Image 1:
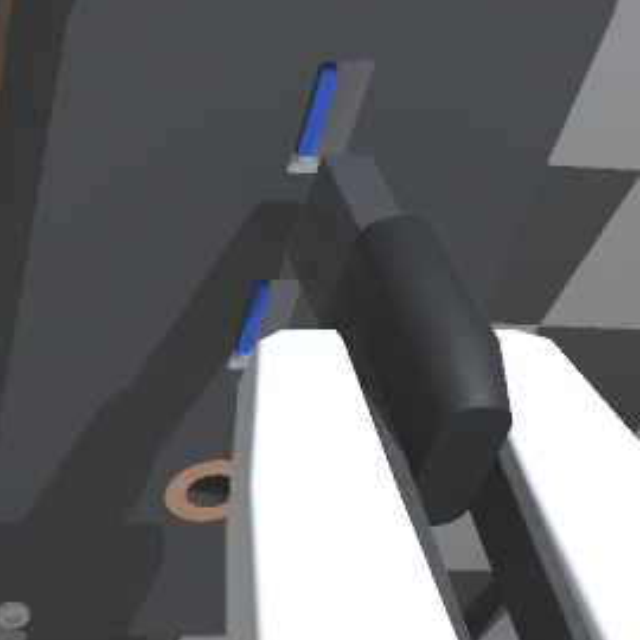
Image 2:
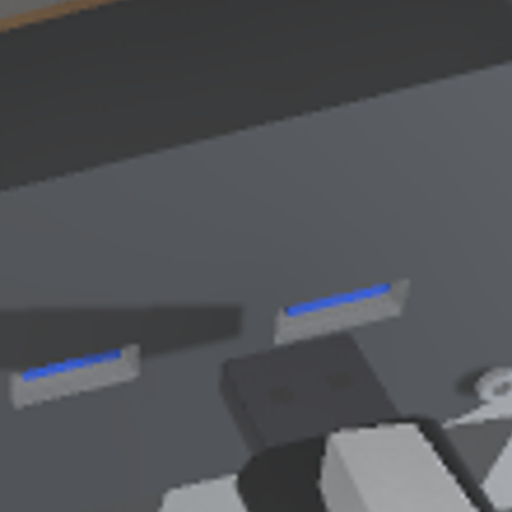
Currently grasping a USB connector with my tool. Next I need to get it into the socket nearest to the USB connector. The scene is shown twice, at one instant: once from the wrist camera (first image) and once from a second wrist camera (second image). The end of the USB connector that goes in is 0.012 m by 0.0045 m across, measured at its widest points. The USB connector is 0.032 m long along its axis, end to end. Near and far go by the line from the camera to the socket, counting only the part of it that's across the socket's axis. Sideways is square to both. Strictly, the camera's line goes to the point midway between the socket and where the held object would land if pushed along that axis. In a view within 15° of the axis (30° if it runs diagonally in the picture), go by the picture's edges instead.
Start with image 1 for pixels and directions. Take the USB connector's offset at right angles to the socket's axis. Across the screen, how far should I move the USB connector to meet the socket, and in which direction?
3.5 mm to the right
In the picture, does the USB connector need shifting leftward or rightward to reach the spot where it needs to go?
It needs shifting rightward.
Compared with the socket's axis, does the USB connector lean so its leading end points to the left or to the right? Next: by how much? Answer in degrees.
0°
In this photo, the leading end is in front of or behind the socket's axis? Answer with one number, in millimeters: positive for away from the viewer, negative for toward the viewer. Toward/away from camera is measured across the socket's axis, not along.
6.1
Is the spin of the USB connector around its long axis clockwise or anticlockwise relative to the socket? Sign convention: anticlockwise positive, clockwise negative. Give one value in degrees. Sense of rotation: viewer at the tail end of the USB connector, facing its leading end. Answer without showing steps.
-1
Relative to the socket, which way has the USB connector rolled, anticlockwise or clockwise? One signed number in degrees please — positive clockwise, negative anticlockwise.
1
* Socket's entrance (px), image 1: [330, 118]
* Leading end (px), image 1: [327, 206]
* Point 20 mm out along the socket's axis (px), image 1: [405, 263]
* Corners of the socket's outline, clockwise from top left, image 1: [320, 61], [375, 60], [338, 172], [286, 173]
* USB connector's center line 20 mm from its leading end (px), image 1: [401, 358]
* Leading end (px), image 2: [282, 361]
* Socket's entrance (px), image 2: [341, 312]
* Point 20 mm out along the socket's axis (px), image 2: [437, 467]
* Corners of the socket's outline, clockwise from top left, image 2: [278, 310], [410, 278], [403, 314], [274, 345]
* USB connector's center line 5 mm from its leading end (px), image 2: [304, 398]
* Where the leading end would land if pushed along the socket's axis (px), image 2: [267, 333]
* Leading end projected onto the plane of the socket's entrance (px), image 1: [315, 180]
